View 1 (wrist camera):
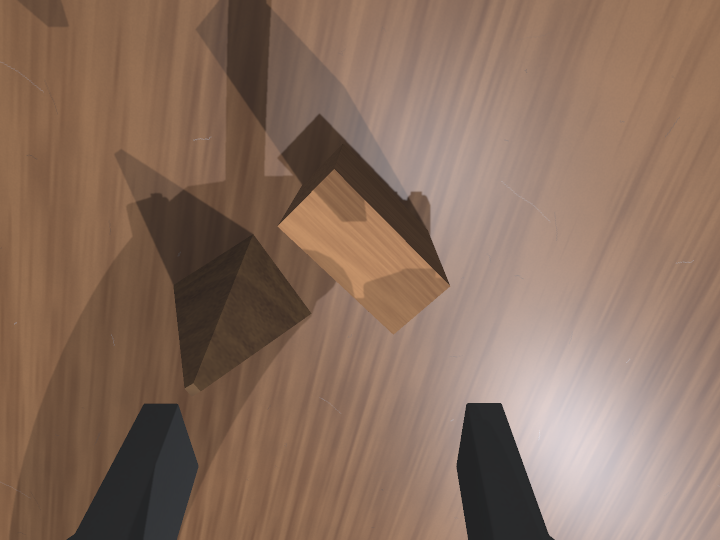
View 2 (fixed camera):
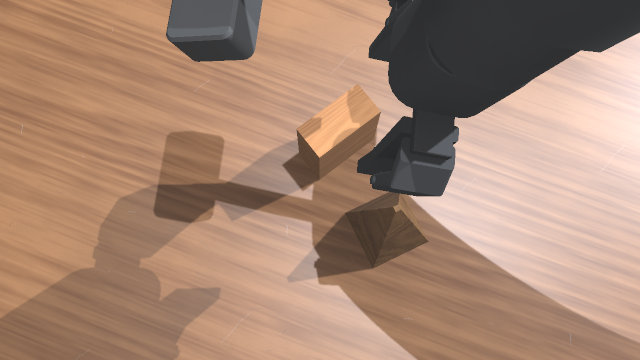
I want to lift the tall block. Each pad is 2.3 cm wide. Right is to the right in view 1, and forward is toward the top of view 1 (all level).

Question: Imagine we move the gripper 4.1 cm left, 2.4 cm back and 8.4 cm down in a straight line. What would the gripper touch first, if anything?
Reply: Nothing
